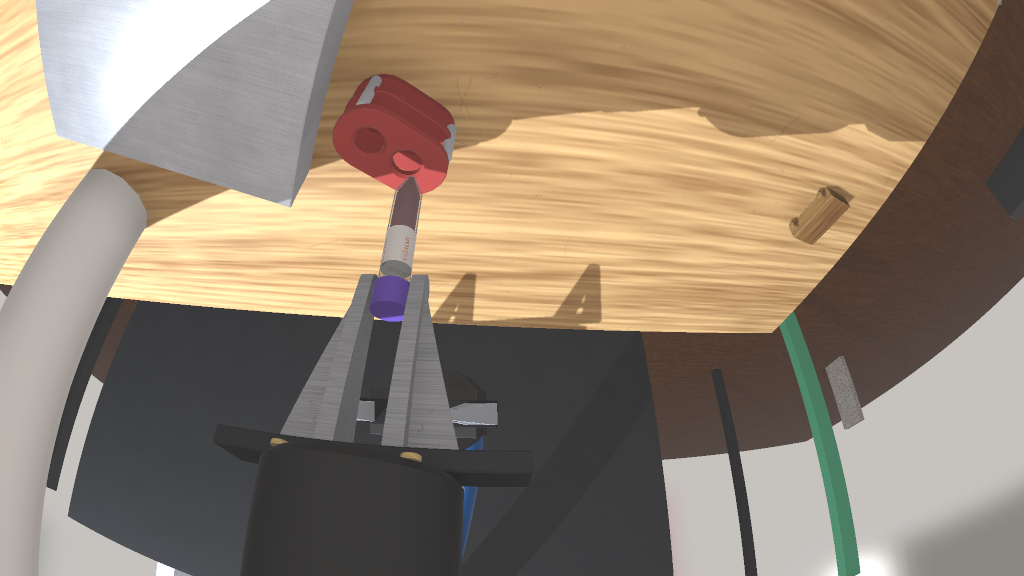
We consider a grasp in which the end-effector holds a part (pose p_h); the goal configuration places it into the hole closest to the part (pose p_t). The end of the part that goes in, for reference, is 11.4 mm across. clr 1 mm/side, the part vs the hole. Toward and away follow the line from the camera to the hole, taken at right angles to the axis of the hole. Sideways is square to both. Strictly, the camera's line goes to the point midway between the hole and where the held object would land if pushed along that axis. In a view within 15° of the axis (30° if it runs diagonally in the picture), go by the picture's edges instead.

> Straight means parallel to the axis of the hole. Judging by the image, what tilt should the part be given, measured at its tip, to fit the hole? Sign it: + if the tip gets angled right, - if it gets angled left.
3°
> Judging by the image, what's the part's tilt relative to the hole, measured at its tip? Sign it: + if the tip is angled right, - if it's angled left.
-3°
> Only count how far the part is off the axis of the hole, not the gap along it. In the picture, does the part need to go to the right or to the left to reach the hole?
It needs to go to the left.
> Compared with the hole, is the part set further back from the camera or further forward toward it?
Further back
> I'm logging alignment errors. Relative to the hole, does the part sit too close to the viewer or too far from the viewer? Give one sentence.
It sits too far from the viewer.
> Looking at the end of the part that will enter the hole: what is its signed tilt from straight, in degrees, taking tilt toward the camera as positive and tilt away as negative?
3°
